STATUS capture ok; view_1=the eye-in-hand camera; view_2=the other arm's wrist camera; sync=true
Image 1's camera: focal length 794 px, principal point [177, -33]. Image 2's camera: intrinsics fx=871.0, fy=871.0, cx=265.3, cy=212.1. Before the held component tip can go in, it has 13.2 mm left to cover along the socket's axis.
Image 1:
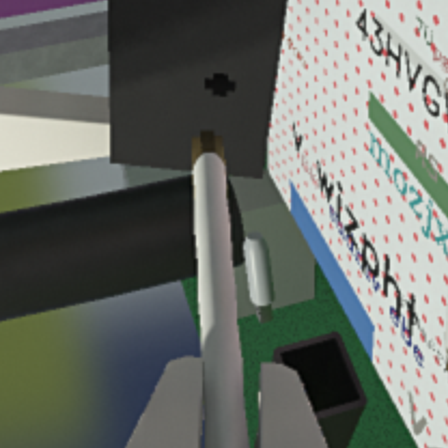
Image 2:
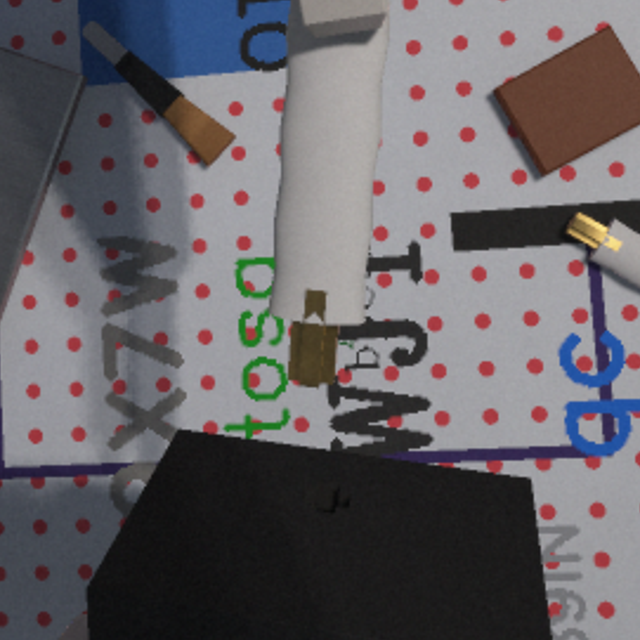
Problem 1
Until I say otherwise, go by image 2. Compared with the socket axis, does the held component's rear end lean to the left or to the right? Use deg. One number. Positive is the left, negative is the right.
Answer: -2
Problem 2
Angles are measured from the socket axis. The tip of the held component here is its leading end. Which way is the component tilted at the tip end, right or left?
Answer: Left
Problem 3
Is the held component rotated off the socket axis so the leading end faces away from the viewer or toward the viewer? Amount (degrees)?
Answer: toward, 7°
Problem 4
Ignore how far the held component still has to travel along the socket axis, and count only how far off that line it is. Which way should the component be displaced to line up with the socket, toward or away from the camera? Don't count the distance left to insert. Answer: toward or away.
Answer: away
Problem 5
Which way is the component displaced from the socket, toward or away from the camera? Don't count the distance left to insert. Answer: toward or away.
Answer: toward
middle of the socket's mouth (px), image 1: [220, 85]
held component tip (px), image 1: [206, 140]
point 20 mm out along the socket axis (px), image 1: [211, 190]
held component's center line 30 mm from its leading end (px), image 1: [221, 357]
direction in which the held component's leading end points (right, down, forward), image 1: [-0.02, -0.58, 0.82]
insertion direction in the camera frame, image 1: [0.10, -0.56, 0.82]
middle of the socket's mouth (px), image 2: [326, 497]
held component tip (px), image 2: [311, 378]
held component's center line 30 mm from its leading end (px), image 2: [336, 46]
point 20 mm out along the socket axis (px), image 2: [336, 307]
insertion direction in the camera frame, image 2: [-0.03, 0.95, 0.30]
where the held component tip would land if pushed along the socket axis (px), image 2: [305, 501]
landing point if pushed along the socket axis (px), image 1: [213, 75]
